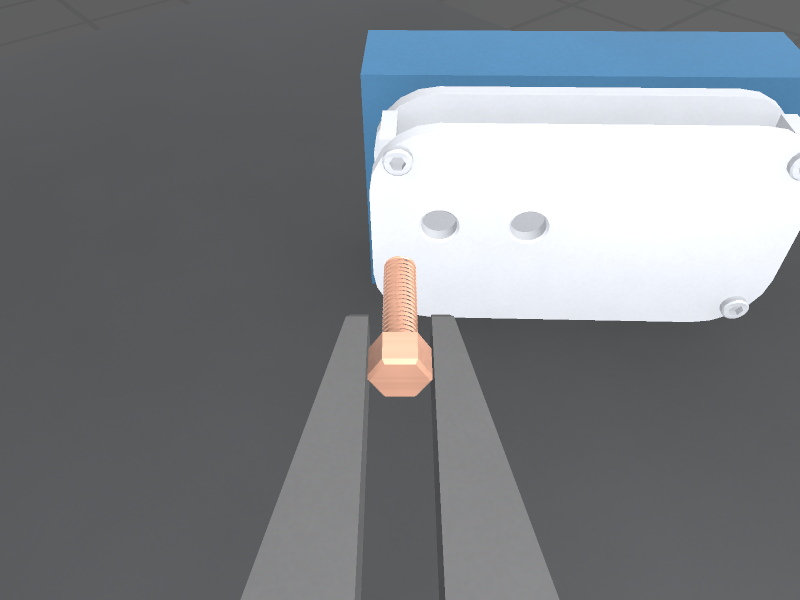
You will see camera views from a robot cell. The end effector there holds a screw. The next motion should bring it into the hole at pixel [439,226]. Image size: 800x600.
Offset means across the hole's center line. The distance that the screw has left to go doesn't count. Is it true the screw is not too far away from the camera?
Yes

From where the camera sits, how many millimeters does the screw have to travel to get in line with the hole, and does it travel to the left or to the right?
7 mm, to the right

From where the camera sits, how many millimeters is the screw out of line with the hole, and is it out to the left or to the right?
7 mm, to the left

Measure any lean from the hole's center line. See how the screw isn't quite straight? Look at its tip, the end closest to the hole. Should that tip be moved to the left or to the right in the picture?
Right
